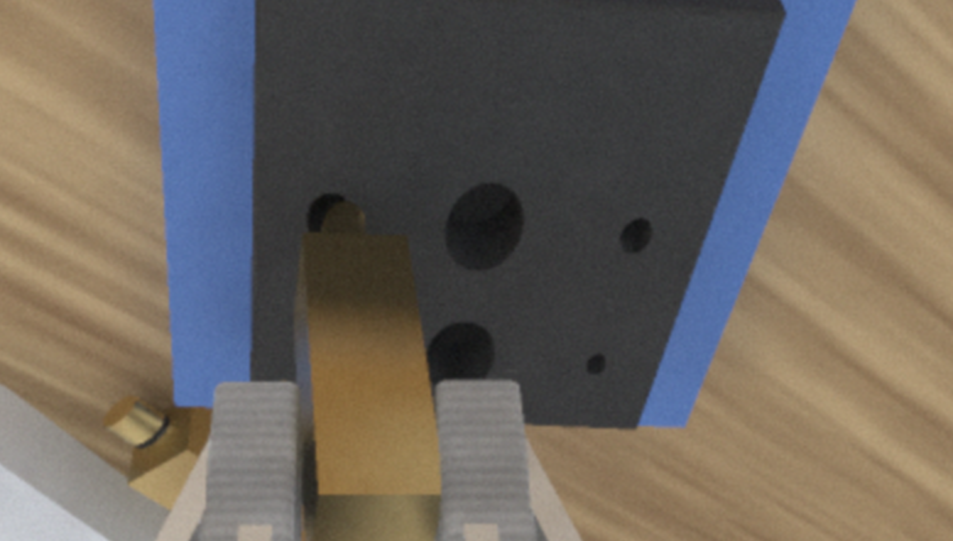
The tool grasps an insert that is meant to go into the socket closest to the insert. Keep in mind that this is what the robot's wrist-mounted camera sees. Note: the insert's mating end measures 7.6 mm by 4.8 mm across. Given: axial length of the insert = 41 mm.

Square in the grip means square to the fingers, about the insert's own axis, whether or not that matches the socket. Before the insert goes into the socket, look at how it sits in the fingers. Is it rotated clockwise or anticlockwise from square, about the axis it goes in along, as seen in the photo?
It's rotated clockwise from square.
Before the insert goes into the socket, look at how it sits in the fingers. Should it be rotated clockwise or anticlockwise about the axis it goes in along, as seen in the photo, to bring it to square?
It should be rotated anticlockwise.
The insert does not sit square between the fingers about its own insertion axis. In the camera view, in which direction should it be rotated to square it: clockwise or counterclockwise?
Counterclockwise
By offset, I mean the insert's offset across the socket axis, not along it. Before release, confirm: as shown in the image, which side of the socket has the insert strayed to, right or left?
Right
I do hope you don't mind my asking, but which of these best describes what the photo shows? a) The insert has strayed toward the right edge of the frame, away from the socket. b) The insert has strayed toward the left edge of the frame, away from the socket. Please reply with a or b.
a
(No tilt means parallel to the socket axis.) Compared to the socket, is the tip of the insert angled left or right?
Left.
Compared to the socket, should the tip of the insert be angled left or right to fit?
Right.
